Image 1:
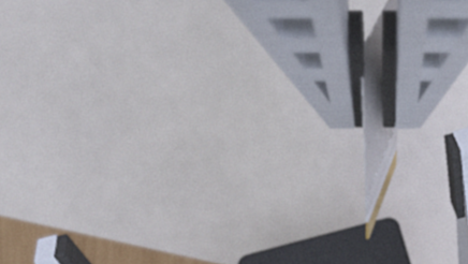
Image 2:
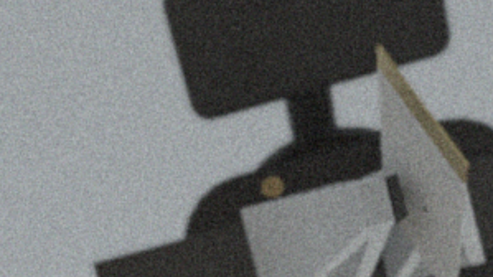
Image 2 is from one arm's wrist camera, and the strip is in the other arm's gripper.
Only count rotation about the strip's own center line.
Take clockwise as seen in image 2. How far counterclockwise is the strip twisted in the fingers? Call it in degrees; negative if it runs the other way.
+14
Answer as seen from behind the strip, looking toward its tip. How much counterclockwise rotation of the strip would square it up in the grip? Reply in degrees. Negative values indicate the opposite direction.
+14
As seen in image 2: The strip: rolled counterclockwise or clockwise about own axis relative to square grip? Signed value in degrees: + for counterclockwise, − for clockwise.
+14
